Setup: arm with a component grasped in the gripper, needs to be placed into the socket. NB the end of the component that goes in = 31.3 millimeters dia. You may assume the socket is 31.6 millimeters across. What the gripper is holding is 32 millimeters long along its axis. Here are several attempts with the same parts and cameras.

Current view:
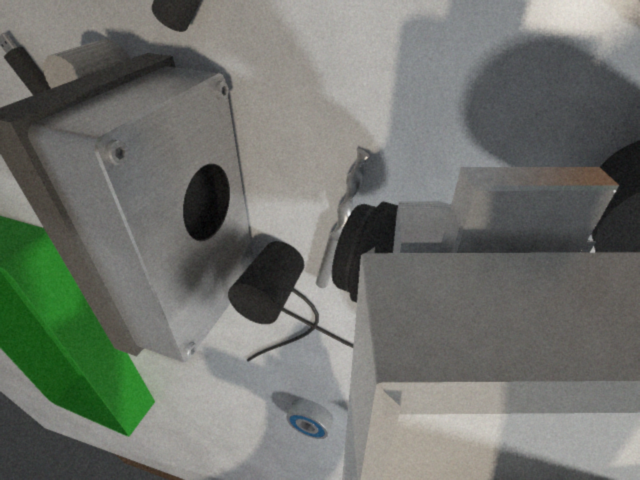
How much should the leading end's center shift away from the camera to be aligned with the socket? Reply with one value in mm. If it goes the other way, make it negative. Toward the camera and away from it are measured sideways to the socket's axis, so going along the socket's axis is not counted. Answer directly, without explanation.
6.8

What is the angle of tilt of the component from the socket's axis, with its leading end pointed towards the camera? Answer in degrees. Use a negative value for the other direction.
-2

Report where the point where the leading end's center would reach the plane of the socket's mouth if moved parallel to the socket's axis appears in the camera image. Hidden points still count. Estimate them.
[197, 208]

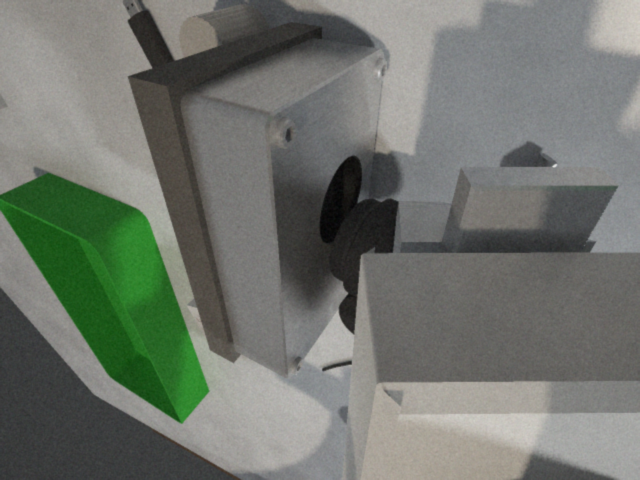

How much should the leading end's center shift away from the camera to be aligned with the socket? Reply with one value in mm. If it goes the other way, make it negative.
-4.0

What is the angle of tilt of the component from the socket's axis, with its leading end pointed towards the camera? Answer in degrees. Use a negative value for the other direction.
-3

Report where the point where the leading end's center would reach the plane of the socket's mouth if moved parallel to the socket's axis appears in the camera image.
[336, 231]

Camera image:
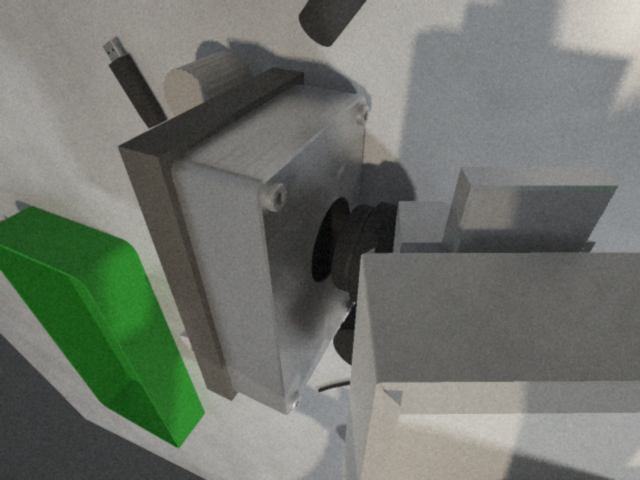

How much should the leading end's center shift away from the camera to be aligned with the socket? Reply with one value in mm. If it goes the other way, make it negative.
0.0

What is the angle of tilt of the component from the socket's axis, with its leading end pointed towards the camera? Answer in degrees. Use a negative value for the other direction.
0

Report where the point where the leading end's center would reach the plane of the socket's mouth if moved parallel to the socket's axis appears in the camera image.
[332, 240]

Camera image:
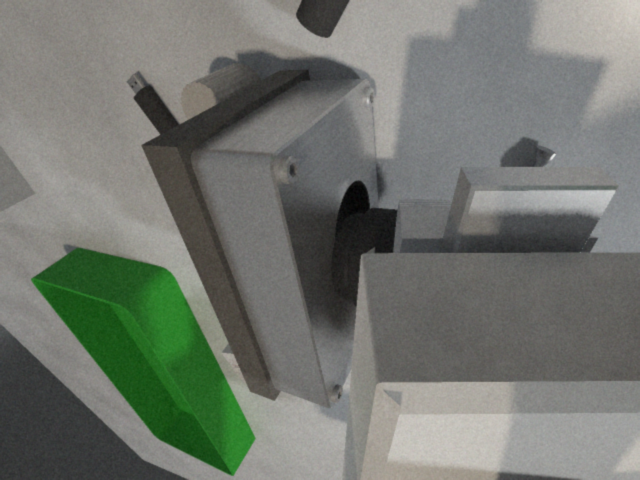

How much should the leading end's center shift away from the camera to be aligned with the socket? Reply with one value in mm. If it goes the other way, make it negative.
1.7

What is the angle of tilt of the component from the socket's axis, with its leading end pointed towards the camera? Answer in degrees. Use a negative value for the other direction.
-1

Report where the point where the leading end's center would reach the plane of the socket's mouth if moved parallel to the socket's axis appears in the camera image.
[347, 255]

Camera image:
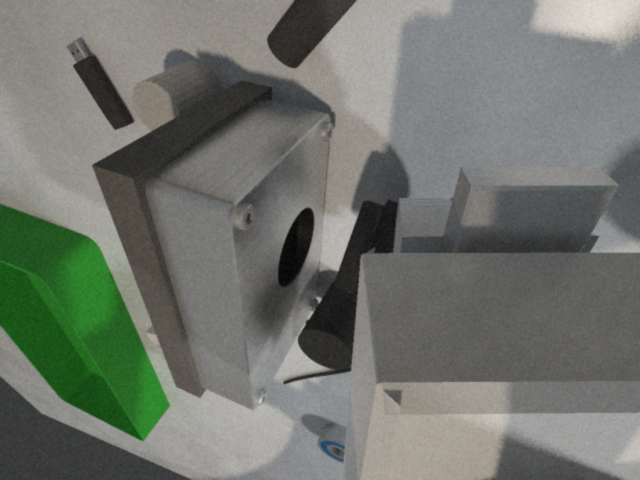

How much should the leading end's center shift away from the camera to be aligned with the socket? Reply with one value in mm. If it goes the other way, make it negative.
13.1

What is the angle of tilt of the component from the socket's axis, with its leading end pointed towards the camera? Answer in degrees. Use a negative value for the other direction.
12

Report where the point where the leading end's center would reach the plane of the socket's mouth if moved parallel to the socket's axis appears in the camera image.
[292, 224]

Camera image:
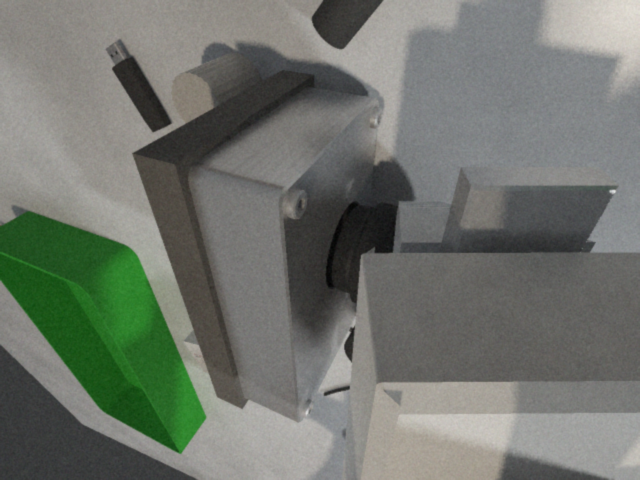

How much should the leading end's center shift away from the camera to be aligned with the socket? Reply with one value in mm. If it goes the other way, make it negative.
0.0

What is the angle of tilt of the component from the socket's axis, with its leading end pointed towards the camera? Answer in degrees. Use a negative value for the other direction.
0

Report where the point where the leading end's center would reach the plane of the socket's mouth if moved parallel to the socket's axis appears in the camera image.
[344, 245]

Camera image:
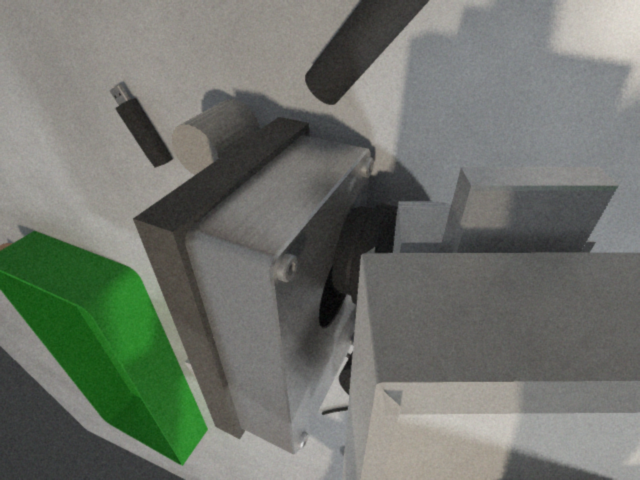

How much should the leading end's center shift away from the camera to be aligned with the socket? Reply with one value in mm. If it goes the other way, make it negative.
5.9

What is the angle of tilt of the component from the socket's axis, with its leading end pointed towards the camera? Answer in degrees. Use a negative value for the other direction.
1

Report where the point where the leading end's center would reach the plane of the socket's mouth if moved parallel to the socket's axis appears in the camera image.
[345, 247]

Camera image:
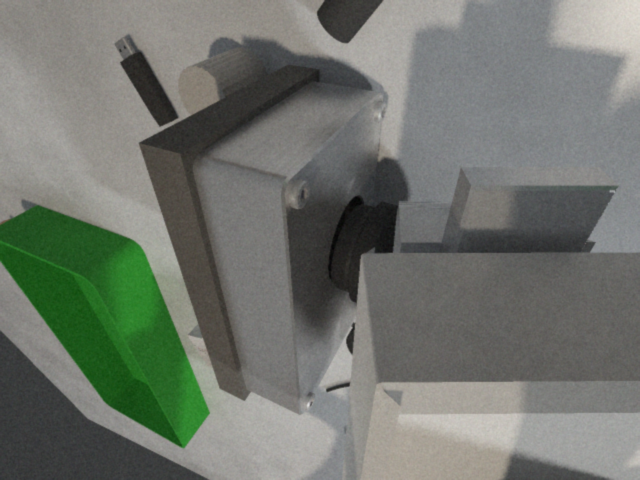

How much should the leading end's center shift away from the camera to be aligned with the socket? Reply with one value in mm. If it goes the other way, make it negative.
0.7

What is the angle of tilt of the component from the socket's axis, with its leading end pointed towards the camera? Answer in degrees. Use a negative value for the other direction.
0

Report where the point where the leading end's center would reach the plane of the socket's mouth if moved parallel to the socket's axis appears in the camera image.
[345, 244]
